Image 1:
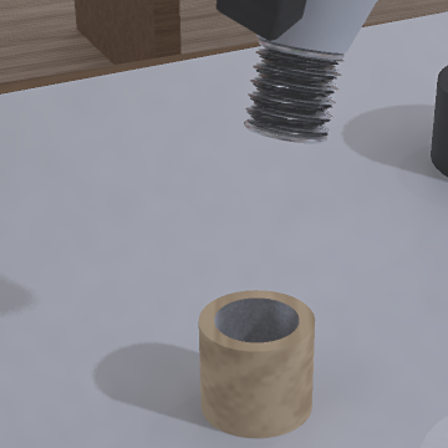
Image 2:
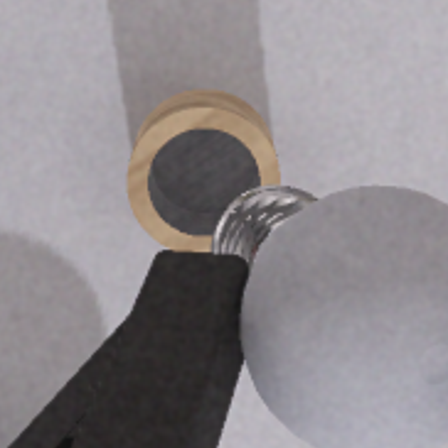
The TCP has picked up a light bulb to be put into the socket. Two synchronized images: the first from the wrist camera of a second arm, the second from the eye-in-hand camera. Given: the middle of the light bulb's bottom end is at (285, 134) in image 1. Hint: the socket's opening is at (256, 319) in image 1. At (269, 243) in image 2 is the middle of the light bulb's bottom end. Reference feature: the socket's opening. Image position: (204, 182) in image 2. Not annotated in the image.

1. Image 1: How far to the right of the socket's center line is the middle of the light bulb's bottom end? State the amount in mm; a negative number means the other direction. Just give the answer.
4.3
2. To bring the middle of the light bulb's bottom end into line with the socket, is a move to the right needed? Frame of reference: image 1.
no
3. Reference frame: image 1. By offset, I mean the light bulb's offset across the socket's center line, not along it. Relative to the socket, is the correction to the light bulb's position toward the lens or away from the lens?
Toward the lens
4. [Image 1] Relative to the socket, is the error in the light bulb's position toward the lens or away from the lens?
Away from the lens
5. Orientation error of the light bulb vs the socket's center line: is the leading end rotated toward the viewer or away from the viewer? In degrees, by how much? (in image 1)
toward, 14 degrees
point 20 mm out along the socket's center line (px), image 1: (257, 213)
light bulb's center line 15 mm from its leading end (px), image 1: (303, 37)
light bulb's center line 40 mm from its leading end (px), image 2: (427, 357)
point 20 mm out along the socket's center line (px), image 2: (204, 217)
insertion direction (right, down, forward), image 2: [-0.16, -0.15, 0.98]
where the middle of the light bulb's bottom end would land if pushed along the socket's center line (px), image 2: (259, 185)
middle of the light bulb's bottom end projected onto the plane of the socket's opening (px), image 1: (282, 302)
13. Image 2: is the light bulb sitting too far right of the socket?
yes
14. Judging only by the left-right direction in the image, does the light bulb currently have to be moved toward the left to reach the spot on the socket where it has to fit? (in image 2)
Yes
